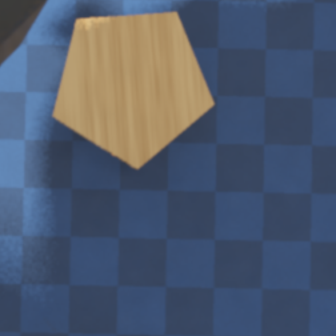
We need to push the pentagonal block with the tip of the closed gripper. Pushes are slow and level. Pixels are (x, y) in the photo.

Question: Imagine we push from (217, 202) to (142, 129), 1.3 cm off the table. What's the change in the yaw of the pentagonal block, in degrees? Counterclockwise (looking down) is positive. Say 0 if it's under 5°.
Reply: -6
